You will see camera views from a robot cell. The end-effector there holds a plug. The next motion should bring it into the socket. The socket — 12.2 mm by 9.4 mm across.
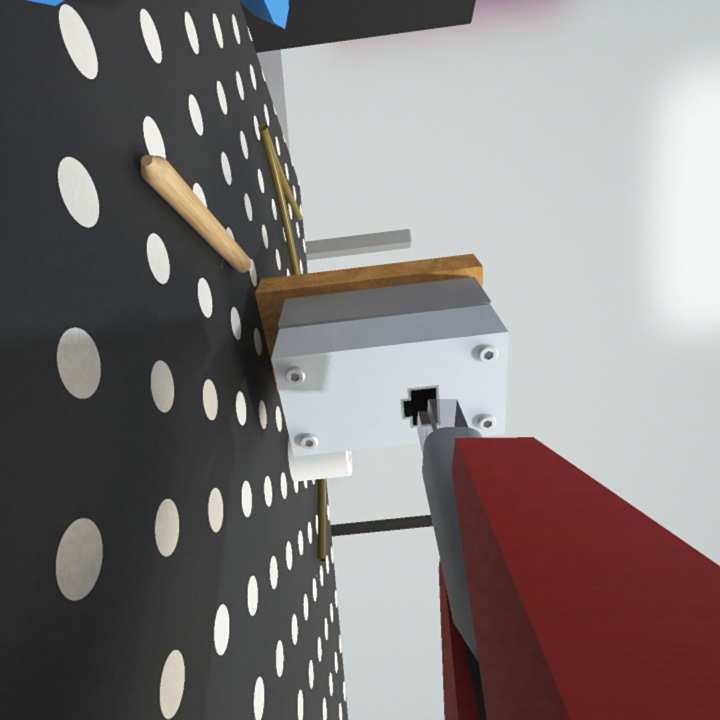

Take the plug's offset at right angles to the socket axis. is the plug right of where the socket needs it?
yes

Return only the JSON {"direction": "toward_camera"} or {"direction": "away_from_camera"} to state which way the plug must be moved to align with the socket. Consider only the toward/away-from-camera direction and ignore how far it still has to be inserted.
{"direction": "away_from_camera"}

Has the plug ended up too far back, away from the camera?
No

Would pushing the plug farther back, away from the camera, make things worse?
No

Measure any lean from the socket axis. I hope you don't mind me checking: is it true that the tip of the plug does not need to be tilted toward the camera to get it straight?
No

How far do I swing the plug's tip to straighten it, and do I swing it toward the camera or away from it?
6°, toward the camera

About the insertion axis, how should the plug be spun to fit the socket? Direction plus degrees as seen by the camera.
CCW 7°
